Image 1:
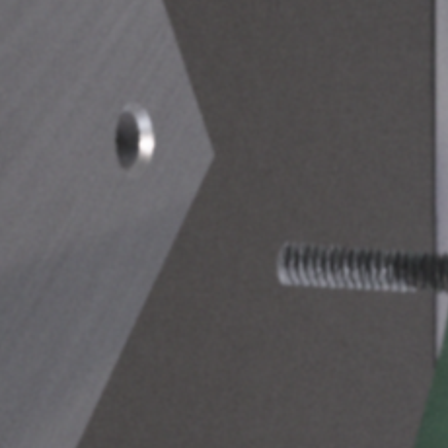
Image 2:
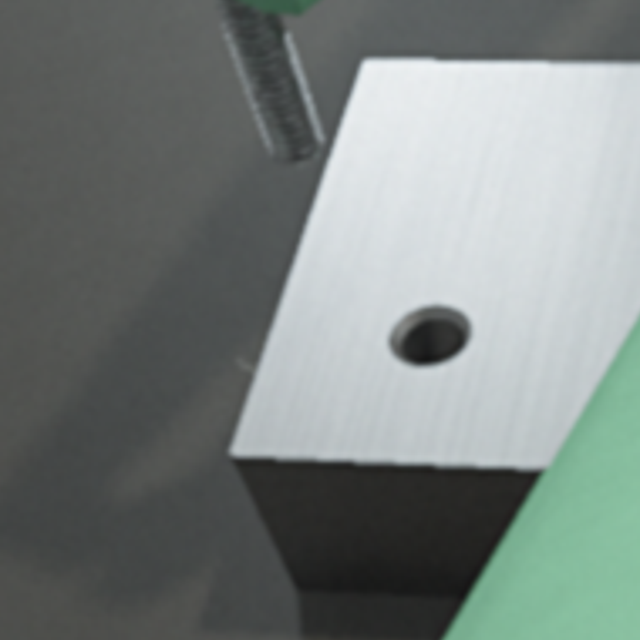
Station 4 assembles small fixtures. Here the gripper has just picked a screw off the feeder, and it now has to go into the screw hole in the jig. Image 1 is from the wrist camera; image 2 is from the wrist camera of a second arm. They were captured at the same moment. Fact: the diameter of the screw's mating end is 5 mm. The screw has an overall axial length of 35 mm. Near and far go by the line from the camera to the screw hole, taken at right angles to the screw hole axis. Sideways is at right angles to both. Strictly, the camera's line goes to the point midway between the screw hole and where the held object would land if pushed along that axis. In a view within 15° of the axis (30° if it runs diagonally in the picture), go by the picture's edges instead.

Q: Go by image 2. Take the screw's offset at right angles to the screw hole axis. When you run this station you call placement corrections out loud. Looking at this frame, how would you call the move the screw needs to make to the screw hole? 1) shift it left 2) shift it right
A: 2
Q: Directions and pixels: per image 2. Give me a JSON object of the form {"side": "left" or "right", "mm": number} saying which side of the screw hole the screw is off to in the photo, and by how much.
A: {"side": "left", "mm": 6}
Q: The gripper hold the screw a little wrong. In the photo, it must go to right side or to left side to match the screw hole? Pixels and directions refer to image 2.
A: Right side
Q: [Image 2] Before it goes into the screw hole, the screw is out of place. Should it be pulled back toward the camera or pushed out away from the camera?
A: Pulled back
